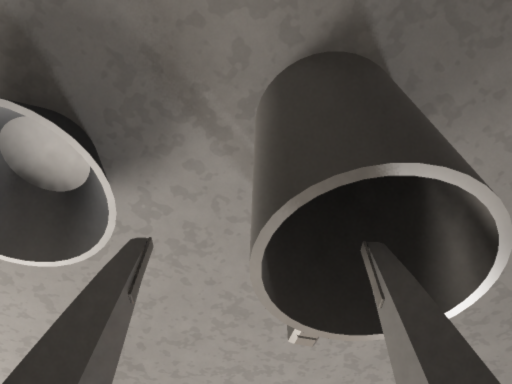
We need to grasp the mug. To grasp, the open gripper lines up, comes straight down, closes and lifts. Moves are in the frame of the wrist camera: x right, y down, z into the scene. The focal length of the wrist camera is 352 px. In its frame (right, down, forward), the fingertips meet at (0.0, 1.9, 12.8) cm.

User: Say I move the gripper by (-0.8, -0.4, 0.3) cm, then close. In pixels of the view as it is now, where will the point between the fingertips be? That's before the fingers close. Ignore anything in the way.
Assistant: (236, 230)

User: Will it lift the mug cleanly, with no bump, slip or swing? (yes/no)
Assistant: yes
